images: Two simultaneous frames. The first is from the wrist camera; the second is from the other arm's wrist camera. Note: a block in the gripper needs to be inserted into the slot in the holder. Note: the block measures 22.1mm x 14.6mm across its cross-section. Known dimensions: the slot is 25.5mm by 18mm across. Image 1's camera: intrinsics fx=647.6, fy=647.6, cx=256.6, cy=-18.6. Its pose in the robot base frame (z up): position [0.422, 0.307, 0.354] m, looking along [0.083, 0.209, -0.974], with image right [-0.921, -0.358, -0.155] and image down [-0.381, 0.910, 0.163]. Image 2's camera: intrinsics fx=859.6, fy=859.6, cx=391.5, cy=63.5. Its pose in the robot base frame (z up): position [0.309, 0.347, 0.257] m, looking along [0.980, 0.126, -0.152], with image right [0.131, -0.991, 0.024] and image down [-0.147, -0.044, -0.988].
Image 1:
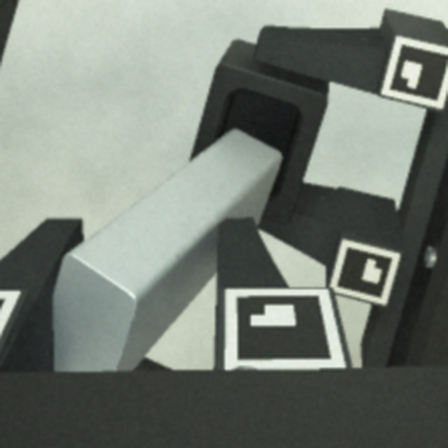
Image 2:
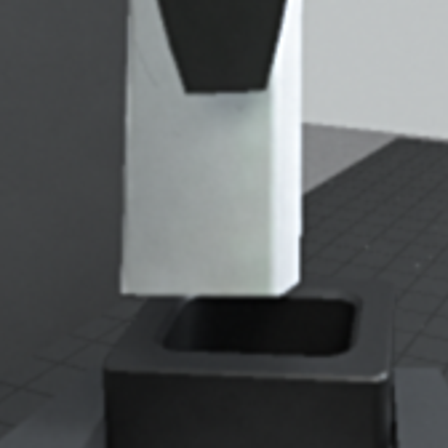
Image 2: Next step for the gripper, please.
Tilt the block's rear end 17 degrees nearer to the camera, pivoting on its leading end. Turn it 3 degrees anticlockwise, as seen from its rear end. Move the block 6.8 mm to the right and 1.3 mm nearer to the camera. Then slide it straight in.
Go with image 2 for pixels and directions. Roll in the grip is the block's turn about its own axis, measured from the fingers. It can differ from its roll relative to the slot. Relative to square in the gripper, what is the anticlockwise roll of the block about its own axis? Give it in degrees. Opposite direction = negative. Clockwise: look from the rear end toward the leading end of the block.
-18
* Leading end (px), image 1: (243, 178)
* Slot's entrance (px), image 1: (253, 145)
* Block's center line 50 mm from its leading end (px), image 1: (125, 291)
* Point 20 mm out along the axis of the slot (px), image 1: (241, 183)
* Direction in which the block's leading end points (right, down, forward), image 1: [0.40, -0.12, 0.91]
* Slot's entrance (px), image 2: (263, 317)
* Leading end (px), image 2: (213, 286)
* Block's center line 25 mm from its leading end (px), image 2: (216, 109)
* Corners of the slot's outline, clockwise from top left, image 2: (191, 286), (358, 293), (347, 354), (154, 346)
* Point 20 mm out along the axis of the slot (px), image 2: (262, 182)
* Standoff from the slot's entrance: 4.5 mm
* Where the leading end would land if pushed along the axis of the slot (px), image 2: (214, 316)
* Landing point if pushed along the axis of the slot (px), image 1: (246, 170)
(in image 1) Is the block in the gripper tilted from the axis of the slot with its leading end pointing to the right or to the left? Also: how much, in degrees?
Right, 16 degrees
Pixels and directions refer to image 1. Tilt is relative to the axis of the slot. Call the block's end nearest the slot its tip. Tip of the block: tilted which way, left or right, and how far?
16° to the right
